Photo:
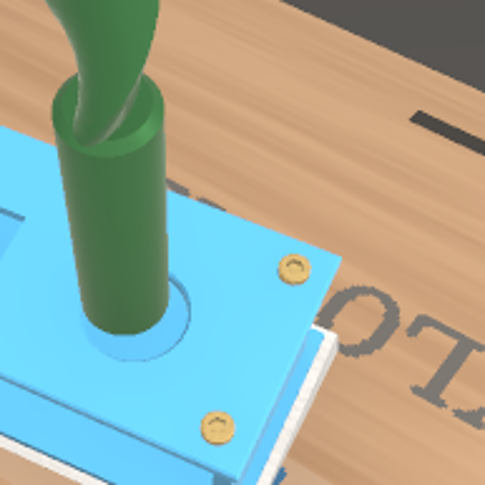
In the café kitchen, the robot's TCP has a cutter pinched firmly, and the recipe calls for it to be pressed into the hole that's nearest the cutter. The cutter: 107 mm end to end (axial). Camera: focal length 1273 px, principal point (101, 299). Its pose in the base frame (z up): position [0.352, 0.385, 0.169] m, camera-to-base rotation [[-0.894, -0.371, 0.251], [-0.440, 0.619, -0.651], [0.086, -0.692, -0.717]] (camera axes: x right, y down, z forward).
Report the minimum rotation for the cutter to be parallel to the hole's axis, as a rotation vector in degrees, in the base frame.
[0, 0, 0]
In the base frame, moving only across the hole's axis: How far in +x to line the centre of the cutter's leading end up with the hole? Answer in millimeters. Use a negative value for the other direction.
-1.1
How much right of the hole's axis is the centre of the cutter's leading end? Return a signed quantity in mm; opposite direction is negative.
-1.3
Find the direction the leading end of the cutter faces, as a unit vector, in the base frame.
[0.00, -0.32, -0.95]
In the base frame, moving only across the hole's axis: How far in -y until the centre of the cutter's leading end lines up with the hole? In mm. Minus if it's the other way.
0.6
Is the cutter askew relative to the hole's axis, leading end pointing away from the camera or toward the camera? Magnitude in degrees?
0°
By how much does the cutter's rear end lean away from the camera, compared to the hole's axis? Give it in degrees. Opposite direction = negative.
0
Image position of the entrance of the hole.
(134, 310)
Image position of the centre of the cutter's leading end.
(125, 300)
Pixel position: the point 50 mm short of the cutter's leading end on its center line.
(106, 92)
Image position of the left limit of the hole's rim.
(82, 315)
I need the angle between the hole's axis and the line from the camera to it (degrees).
27°
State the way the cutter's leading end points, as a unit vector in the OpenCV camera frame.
[0.06, 0.46, 0.89]
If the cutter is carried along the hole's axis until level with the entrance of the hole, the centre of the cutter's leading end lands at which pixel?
(126, 311)
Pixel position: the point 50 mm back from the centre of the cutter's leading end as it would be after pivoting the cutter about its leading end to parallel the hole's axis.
(106, 92)
